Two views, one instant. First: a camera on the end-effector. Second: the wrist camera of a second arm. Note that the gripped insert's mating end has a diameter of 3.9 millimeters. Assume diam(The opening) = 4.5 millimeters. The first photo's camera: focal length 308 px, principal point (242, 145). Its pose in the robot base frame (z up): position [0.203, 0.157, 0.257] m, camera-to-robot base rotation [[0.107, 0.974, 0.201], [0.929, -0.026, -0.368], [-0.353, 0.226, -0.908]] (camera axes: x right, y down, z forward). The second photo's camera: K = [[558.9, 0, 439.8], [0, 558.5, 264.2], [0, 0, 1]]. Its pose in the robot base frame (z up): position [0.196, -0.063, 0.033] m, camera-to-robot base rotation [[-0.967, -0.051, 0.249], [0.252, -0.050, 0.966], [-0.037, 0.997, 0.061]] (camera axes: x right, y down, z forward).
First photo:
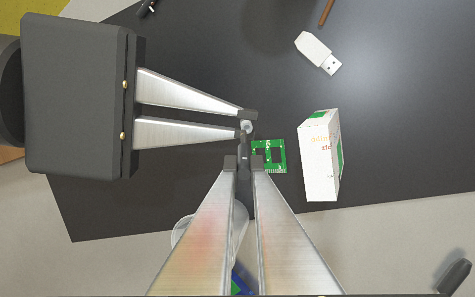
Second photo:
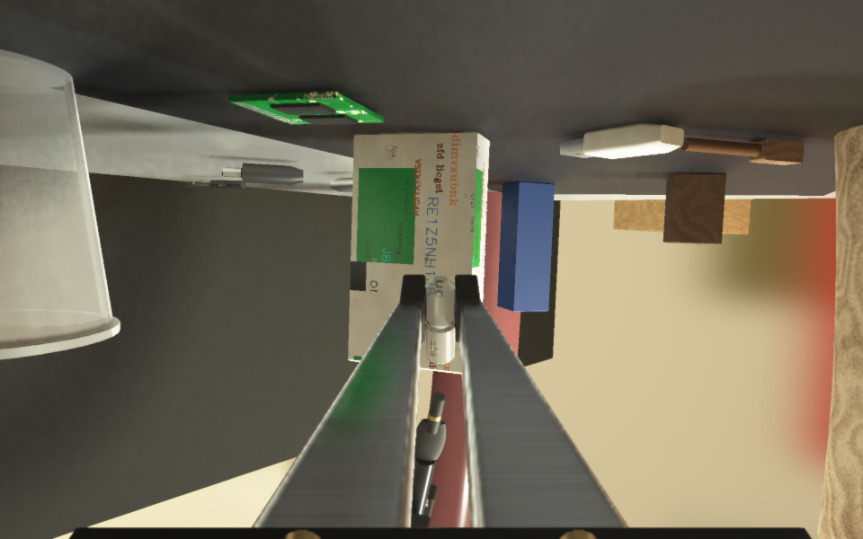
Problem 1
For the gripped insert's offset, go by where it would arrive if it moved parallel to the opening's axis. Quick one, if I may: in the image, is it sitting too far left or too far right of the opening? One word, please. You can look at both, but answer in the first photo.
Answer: left
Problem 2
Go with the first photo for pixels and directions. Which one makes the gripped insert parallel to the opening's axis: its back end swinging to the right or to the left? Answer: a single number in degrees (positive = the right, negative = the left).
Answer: 2
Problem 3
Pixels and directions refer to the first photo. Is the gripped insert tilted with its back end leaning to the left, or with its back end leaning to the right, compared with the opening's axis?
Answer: left
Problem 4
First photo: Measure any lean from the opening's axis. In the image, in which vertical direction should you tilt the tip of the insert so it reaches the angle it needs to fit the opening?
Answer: Down
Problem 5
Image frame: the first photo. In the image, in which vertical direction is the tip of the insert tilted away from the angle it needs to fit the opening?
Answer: Up
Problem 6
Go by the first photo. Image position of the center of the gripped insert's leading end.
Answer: (243, 132)
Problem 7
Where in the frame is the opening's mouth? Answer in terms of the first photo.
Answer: (246, 128)
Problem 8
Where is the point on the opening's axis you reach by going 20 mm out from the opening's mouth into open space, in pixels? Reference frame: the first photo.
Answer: (248, 135)
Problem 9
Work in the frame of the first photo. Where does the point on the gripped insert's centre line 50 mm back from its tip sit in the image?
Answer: (243, 172)
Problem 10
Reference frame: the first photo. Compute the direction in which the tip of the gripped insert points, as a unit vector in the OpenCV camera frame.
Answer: [0.00, -0.42, 0.91]
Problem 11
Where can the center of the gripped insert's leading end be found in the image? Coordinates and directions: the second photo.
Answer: (439, 396)
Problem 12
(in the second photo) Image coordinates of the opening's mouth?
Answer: (440, 356)
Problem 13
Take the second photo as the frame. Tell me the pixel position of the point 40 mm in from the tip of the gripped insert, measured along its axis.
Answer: (416, 497)
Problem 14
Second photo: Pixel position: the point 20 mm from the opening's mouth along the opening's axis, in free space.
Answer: (440, 412)
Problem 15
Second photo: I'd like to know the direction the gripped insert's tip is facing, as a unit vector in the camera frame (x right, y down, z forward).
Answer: [0.18, -0.89, -0.43]
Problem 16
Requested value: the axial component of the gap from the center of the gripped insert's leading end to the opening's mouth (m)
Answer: 0.0117 m
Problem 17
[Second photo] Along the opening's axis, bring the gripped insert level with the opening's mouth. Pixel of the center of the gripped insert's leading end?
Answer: (439, 362)
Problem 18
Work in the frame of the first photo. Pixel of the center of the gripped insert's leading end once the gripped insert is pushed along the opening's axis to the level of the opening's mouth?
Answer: (242, 128)
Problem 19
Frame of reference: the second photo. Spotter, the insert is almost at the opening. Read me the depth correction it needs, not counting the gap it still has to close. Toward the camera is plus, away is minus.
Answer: -2.8 mm
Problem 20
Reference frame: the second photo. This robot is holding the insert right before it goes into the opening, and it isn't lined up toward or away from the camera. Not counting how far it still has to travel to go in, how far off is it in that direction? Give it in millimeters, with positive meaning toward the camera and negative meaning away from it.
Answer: +2.8 mm
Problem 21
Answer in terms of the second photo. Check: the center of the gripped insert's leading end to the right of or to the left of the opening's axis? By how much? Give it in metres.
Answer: left, 0.0003 m
